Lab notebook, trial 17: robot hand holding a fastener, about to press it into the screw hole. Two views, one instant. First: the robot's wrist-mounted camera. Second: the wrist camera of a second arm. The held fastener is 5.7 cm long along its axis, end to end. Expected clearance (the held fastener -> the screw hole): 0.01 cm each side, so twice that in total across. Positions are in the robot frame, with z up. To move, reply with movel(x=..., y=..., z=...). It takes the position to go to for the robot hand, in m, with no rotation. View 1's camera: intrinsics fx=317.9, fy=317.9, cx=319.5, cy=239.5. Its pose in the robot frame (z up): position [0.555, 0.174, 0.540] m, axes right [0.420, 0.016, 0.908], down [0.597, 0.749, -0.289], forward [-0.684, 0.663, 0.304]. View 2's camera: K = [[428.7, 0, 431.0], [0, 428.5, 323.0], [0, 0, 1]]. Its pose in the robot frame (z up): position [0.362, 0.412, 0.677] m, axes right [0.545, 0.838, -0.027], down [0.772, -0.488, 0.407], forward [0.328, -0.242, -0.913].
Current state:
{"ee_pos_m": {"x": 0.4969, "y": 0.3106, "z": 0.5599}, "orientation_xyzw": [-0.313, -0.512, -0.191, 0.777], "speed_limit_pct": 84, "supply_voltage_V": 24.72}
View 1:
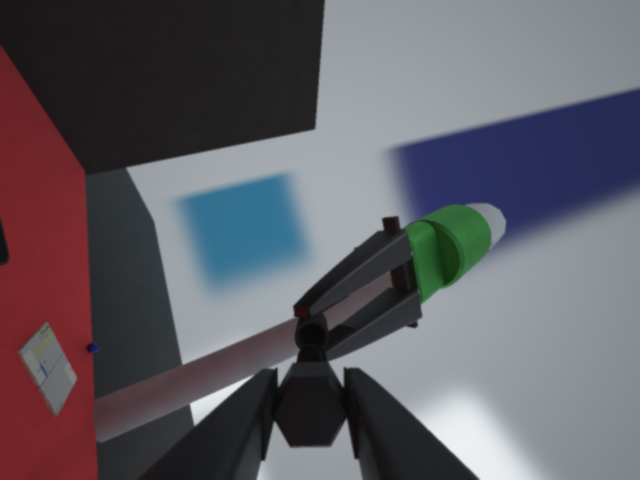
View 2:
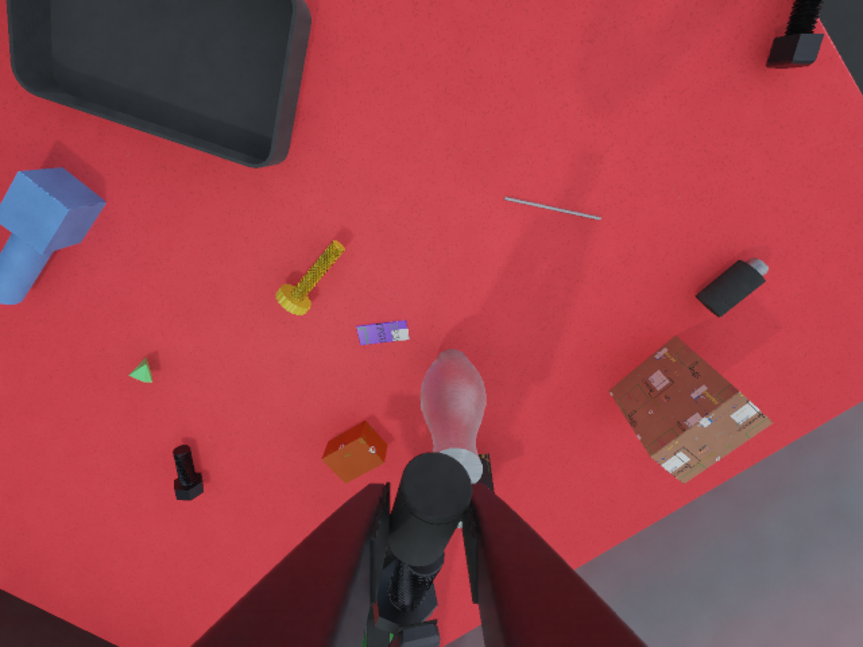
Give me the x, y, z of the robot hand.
{"x": 0.4969, "y": 0.3106, "z": 0.5599}
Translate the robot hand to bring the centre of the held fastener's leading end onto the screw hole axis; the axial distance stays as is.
movel(x=0.4933, y=0.3063, z=0.5616)
